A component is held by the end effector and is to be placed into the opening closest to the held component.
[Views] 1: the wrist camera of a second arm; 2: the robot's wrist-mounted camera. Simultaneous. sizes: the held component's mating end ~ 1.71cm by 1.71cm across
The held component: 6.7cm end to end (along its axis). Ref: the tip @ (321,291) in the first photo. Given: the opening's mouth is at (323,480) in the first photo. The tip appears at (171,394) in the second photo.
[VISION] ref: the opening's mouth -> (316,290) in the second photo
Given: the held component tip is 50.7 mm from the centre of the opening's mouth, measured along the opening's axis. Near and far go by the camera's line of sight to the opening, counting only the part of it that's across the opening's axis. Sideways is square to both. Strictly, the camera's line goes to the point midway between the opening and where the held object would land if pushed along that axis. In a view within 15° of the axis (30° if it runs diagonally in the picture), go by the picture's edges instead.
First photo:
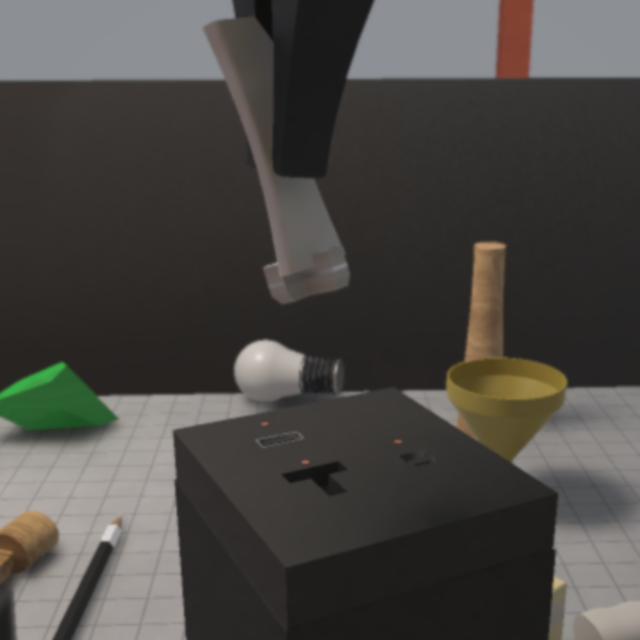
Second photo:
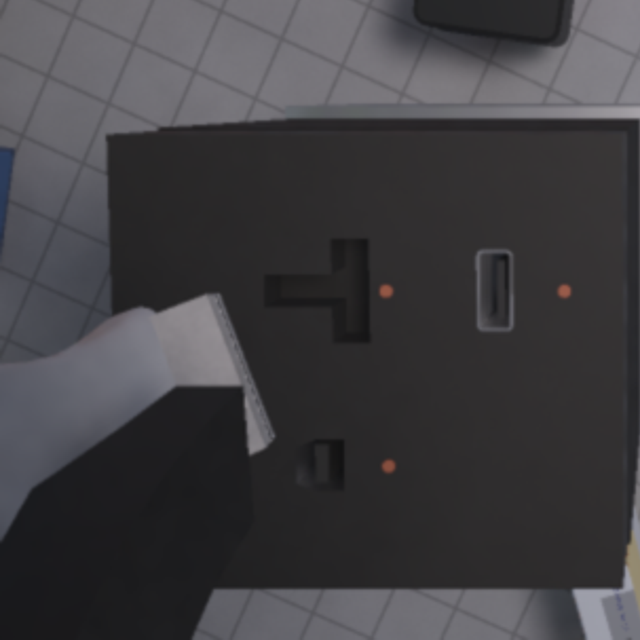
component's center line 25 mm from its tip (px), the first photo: (291,193)
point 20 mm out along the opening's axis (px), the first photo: (323,410)
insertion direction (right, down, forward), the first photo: [0.00, 0.94, 0.34]
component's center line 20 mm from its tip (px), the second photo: (122,420)
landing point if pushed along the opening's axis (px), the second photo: (332,297)
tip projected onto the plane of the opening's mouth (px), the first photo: (323,475)
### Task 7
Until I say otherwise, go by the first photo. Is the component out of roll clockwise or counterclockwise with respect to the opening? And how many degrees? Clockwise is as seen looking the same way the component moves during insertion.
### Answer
21° counterclockwise
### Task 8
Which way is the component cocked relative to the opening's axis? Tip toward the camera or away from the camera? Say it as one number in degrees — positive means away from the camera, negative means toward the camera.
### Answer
-10
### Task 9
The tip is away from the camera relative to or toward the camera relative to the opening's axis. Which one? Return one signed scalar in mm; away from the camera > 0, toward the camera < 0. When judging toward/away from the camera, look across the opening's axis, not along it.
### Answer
2.8
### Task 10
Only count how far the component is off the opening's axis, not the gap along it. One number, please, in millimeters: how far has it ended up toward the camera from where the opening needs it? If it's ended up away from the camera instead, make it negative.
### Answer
-2.8 mm
